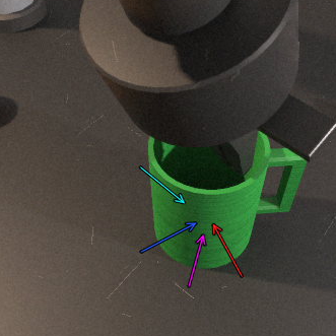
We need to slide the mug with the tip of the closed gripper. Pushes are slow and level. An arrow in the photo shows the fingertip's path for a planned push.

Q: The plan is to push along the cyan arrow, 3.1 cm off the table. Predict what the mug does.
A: It slides, and turns counterclockwise by about 25° (seen from above).
